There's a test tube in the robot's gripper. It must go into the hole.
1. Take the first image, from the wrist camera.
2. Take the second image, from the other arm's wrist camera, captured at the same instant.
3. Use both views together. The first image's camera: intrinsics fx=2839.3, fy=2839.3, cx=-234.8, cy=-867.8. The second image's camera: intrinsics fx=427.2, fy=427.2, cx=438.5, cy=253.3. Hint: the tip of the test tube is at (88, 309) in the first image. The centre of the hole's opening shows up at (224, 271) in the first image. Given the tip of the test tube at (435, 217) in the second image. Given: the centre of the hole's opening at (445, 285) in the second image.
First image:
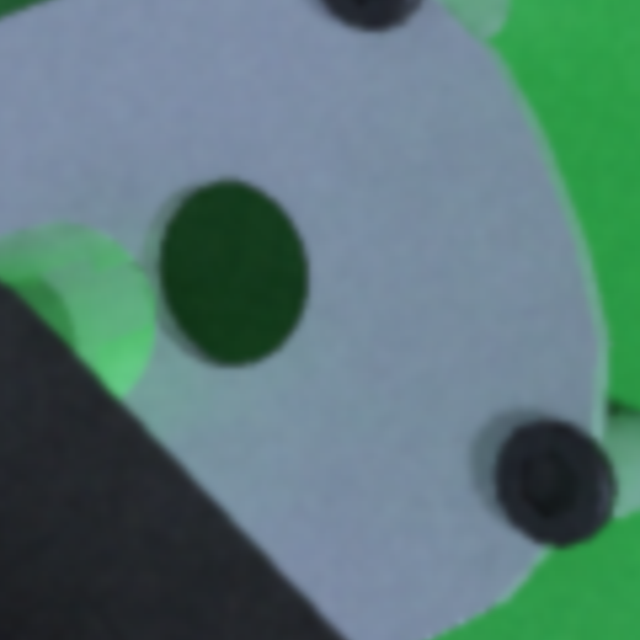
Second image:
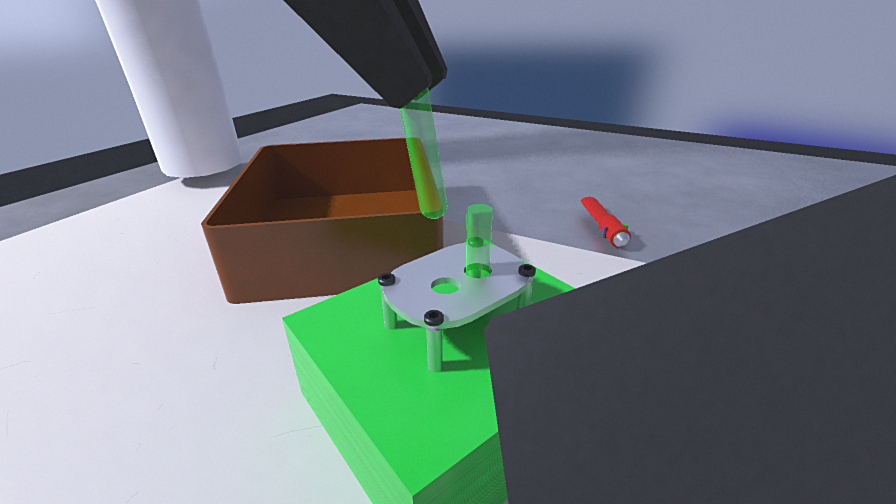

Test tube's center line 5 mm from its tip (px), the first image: (61, 319)
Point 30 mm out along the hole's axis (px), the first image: (10, 279)
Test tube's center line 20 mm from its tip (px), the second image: (424, 156)
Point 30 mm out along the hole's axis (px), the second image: (444, 206)
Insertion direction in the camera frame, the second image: [0.02, 0.86, 0.51]
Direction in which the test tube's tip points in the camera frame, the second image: [0.16, 0.86, 0.49]
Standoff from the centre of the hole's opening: 26.2 mm
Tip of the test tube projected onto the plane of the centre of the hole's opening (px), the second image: (437, 284)
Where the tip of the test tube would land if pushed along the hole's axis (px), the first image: (266, 298)
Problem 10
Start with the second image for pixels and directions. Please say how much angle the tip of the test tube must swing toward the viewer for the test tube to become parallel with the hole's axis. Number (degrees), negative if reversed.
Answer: -1
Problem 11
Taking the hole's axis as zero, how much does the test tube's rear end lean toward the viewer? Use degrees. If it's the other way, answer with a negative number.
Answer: -1
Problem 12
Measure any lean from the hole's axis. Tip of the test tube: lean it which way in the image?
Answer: Left
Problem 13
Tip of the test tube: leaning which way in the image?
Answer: Right
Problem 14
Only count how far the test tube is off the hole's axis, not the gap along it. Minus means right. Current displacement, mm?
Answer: 2.8 mm
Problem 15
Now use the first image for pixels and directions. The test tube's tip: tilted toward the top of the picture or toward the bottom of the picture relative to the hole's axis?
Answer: Up
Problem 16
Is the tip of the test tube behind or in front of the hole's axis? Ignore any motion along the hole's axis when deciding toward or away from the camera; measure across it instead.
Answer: In front
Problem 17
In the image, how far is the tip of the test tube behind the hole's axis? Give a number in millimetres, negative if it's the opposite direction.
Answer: -2.4
